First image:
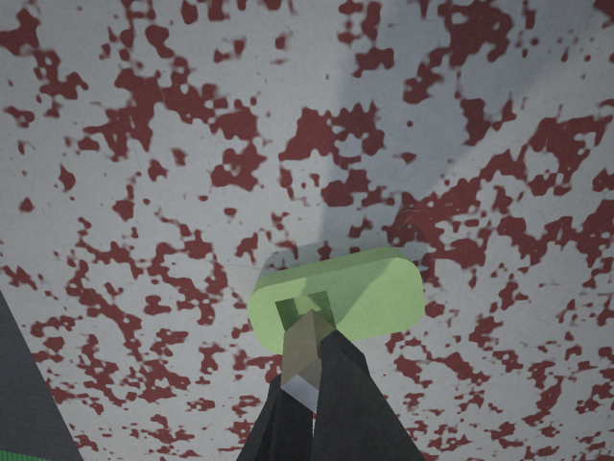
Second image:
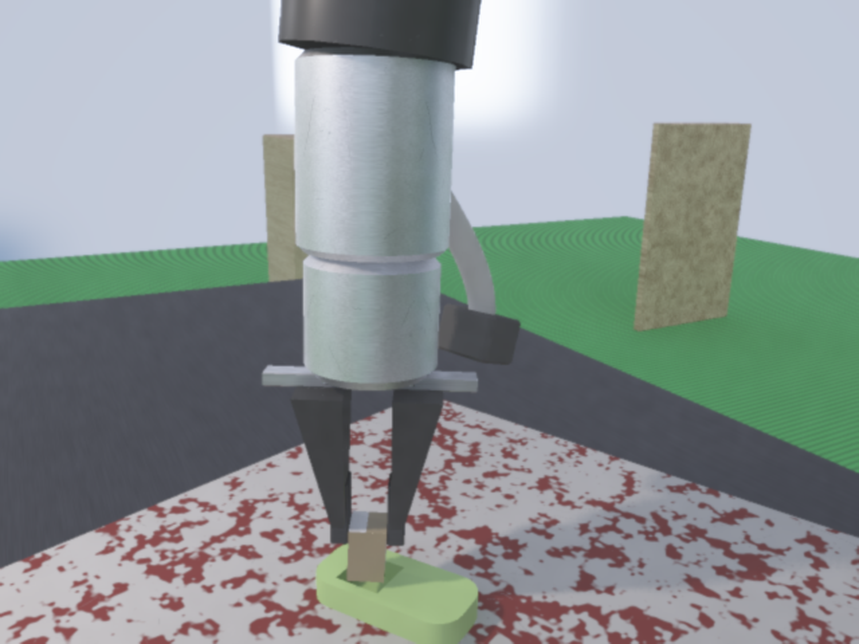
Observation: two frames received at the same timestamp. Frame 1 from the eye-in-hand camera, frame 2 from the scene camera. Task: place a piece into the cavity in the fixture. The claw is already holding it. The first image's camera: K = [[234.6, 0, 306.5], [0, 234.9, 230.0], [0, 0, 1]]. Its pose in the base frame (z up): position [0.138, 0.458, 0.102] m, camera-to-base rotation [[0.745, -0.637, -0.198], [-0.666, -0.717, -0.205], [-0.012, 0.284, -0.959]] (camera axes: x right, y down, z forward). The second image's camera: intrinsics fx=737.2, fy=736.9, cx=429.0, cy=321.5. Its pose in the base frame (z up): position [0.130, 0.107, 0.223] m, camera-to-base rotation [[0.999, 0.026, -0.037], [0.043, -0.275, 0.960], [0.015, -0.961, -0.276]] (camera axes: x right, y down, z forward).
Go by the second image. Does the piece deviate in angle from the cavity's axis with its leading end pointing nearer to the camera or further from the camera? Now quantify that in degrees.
2° further
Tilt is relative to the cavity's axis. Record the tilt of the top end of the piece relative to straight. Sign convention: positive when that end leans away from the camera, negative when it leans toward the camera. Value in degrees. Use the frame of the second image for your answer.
-2°
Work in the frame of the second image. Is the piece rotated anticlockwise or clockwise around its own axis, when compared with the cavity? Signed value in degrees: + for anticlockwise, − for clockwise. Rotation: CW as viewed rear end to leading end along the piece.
30
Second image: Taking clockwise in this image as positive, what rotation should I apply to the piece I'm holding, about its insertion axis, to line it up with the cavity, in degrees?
+30°
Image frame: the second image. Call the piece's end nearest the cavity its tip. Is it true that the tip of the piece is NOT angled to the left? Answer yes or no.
no
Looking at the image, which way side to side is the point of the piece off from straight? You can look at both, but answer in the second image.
Left
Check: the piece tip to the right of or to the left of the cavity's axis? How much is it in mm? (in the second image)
1.7 mm left
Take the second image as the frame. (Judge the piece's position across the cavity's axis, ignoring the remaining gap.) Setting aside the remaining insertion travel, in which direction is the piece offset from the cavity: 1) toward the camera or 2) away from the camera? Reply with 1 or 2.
1
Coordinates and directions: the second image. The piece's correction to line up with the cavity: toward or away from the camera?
Away
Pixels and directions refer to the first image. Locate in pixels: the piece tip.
(311, 332)
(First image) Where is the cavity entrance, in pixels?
(307, 318)
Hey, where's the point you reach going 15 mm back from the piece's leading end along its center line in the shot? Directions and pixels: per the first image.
(314, 359)
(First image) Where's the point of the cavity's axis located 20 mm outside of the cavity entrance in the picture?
(306, 353)
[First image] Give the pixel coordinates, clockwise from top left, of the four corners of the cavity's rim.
(274, 301), (326, 290), (338, 334), (289, 344)
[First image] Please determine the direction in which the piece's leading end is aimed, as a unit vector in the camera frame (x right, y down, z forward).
[-0.05, -0.27, 0.96]
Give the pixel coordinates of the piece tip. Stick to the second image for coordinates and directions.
(366, 570)
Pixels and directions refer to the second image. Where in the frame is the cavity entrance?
(370, 572)
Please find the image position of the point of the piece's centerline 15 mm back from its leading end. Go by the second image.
(368, 542)
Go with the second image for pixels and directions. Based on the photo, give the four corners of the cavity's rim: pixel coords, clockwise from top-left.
(335, 577), (363, 553), (404, 567), (377, 593)
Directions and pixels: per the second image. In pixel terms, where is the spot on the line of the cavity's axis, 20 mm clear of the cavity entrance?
(370, 535)
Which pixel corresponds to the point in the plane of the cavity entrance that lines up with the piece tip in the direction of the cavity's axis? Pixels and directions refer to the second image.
(366, 577)
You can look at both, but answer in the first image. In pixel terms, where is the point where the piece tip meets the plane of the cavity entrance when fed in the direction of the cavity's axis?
(311, 325)
